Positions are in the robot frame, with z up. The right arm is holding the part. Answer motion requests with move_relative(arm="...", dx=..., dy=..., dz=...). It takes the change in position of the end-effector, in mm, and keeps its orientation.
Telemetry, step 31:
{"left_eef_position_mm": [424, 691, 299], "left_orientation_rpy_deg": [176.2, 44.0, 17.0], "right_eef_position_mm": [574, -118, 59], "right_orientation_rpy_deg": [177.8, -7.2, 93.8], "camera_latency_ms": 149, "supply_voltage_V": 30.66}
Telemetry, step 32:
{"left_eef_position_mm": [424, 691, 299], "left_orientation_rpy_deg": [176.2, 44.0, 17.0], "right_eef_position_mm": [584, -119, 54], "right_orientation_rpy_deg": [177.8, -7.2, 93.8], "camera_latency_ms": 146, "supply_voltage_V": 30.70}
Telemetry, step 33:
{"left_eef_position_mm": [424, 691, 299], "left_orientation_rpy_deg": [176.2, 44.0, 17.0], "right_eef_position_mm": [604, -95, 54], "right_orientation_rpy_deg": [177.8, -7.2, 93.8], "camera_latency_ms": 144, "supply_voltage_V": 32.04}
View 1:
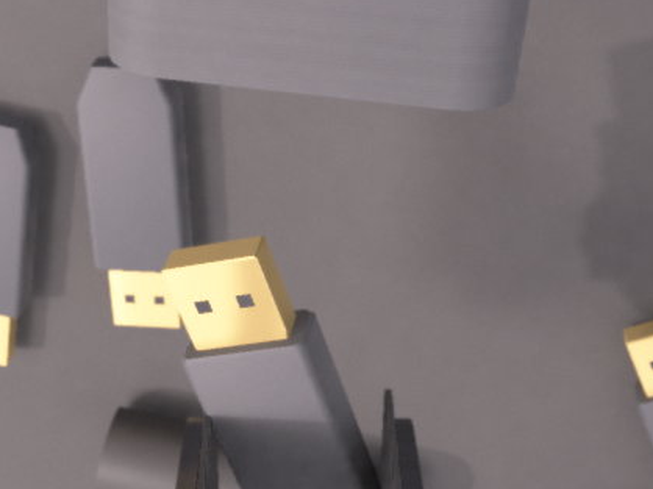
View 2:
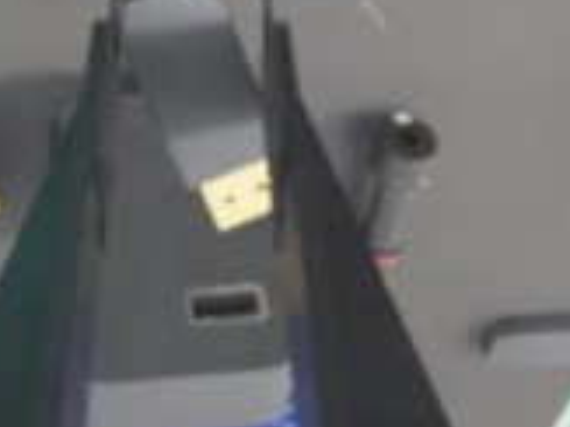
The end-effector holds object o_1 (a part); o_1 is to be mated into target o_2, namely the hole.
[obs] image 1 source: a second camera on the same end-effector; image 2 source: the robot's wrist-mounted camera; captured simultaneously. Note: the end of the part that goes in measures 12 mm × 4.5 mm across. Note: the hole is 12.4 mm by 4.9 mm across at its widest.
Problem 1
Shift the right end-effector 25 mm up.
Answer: move_relative(arm="right", dx=0, dy=0, dz=25)
